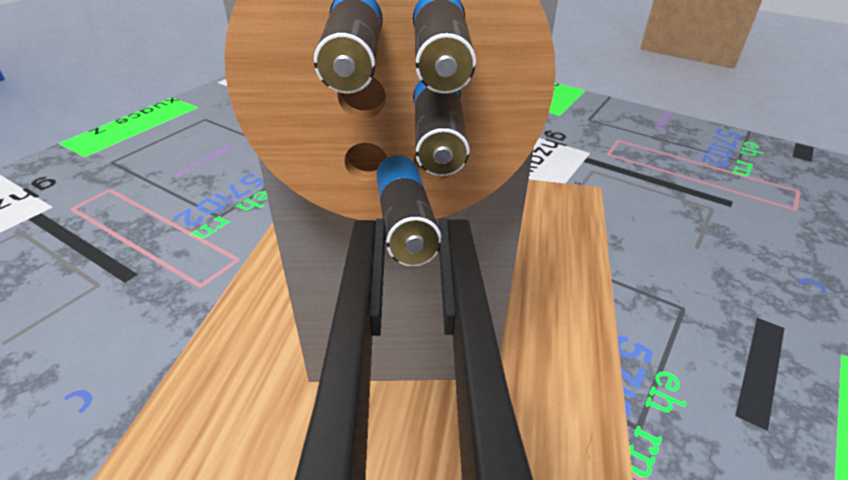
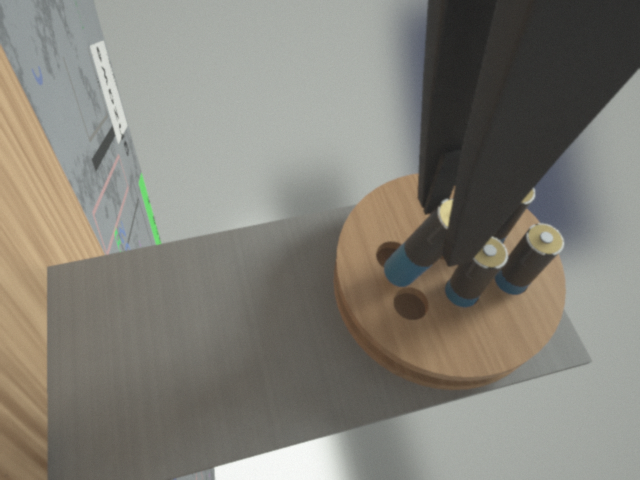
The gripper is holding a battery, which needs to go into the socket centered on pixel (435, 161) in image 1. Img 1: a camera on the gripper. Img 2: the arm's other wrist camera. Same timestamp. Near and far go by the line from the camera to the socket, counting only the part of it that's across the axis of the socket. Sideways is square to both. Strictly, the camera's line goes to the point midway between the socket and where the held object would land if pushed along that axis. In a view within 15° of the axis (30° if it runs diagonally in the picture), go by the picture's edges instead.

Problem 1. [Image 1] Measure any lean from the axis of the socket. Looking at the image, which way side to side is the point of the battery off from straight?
Left

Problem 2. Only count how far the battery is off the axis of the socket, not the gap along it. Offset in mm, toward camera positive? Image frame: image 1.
-1.6 mm

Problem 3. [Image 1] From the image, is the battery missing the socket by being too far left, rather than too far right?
Yes

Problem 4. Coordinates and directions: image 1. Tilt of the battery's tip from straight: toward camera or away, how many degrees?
Away, 12°

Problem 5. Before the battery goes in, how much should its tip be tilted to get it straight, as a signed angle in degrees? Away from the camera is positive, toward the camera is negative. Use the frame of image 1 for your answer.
-12°
